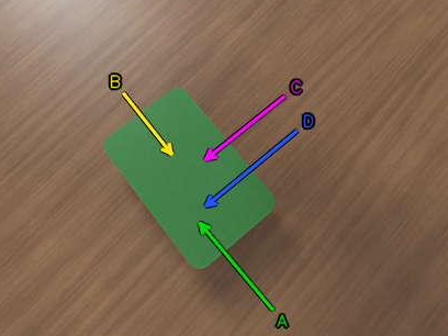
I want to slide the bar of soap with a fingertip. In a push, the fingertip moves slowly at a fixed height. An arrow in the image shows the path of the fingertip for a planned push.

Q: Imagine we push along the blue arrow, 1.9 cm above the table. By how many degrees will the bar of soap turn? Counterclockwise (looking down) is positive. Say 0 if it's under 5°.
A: -34
